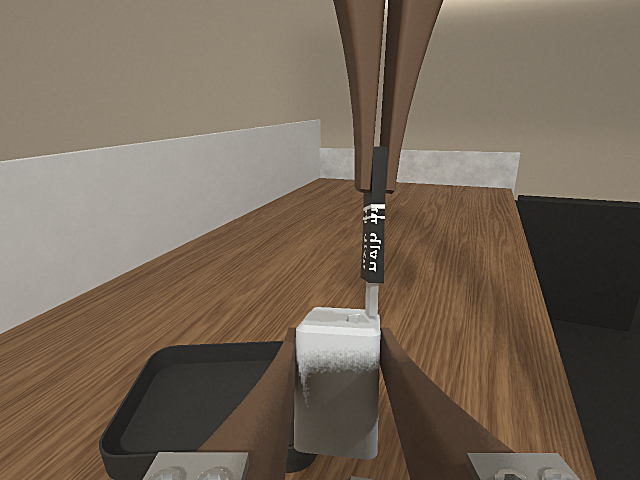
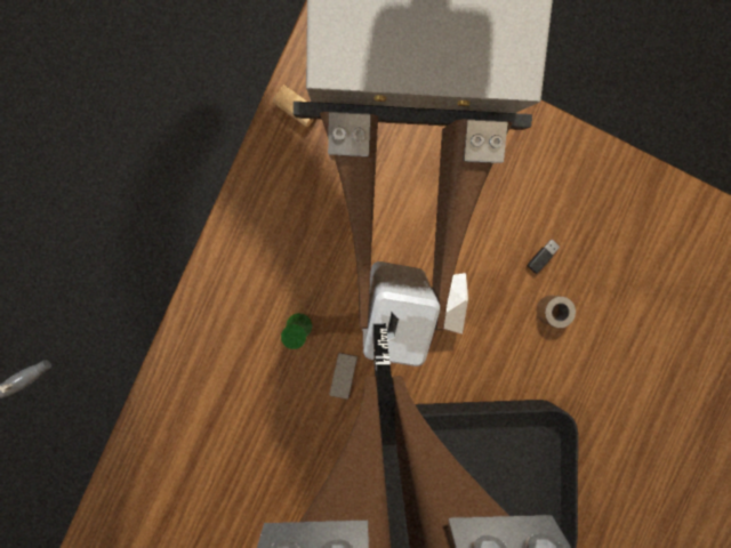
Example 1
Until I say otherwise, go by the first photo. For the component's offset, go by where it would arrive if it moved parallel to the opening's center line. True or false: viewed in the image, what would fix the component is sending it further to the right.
False

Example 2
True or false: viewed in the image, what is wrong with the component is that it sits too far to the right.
True

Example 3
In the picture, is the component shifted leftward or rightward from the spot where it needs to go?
It's shifted rightward.
